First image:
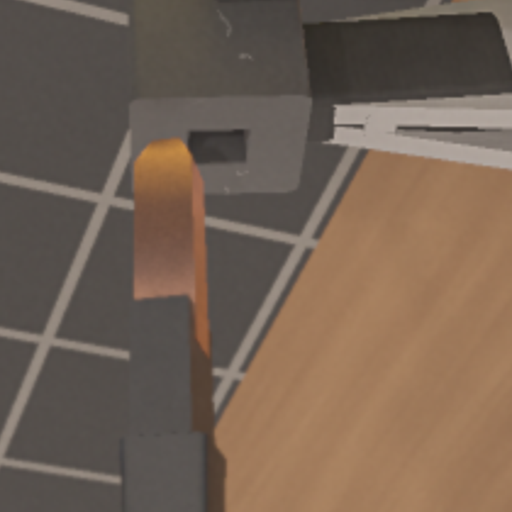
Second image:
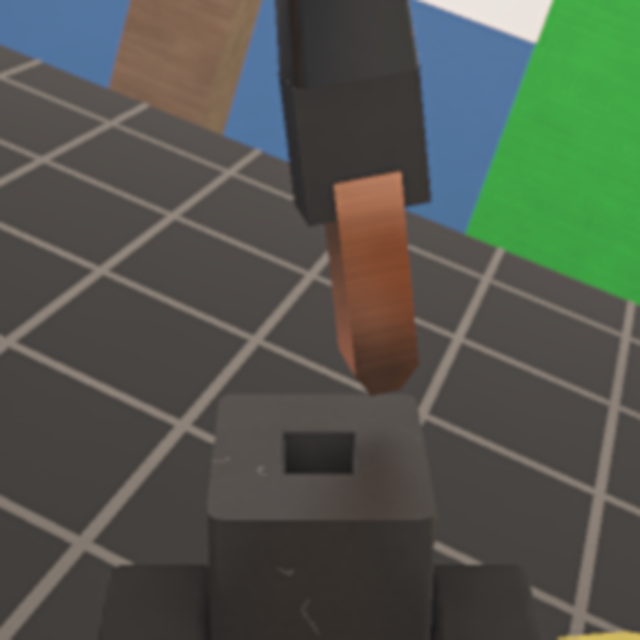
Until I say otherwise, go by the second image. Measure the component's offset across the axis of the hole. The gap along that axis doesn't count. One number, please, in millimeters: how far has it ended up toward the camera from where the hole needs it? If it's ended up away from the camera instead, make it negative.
-5.0 mm
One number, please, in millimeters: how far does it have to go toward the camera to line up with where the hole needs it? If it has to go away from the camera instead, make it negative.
+5.0 mm
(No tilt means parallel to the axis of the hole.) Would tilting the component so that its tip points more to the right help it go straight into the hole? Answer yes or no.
no
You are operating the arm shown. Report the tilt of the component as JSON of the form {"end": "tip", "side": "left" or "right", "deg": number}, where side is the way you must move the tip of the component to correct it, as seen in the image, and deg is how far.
{"end": "tip", "side": "left", "deg": 7}
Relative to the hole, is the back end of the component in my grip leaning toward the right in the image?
No
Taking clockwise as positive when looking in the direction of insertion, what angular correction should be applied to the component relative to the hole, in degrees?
13°
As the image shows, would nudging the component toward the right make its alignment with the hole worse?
Yes
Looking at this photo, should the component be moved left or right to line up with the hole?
It should be moved left.
